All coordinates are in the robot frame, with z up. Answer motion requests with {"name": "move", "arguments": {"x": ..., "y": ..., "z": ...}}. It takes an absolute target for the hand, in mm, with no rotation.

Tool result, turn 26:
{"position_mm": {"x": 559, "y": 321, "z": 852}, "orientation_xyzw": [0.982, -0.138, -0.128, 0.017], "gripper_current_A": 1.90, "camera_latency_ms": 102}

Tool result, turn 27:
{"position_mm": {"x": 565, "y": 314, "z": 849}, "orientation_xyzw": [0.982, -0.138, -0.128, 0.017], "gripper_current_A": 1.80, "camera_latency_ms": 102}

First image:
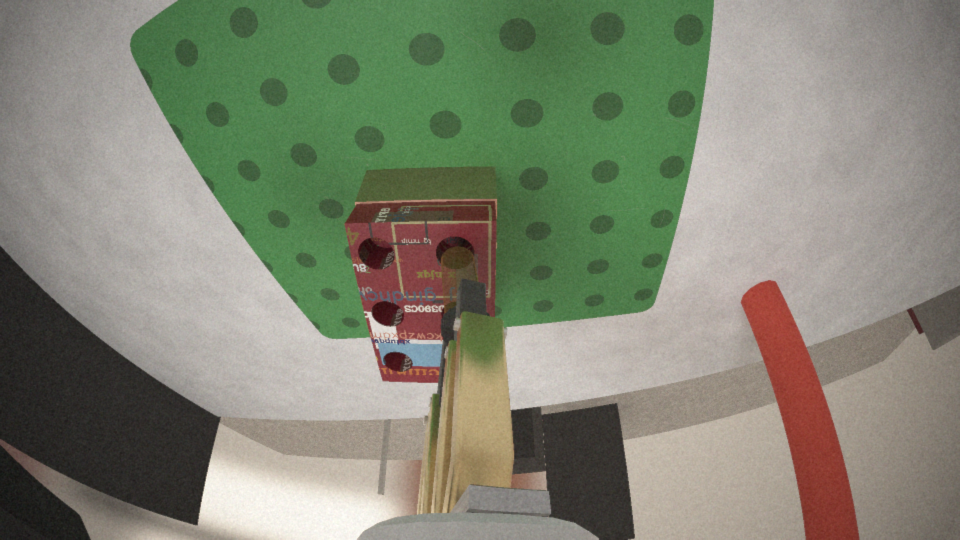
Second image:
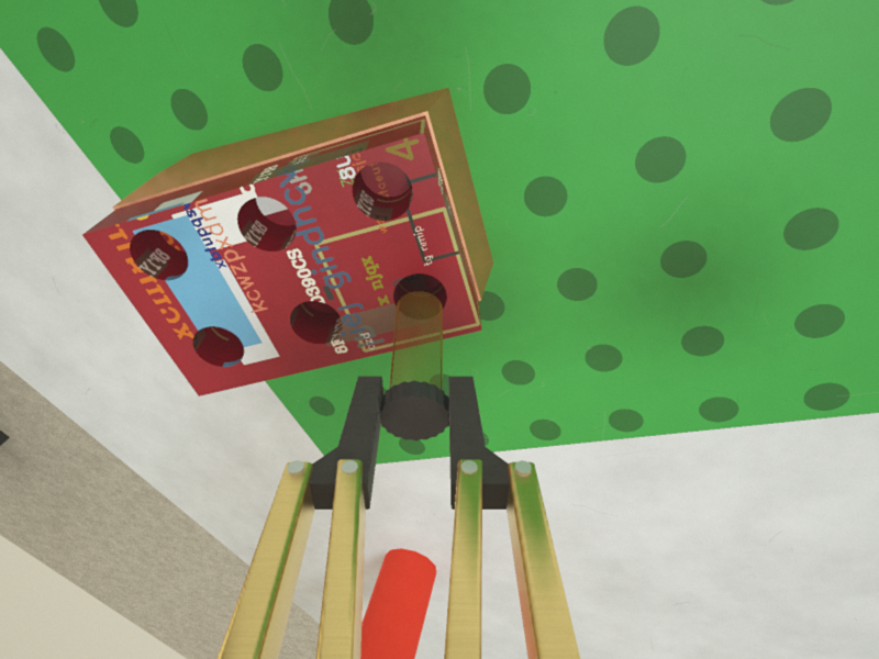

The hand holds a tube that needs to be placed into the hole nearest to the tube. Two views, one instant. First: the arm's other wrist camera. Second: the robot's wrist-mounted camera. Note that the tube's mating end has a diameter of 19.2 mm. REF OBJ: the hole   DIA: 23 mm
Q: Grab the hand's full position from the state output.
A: {"x": 565, "y": 314, "z": 849}
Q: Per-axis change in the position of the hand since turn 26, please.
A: {"x": 6, "y": -7, "z": -3}
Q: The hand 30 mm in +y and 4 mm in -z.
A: {"name": "move", "arguments": {"x": 565, "y": 344, "z": 845}}
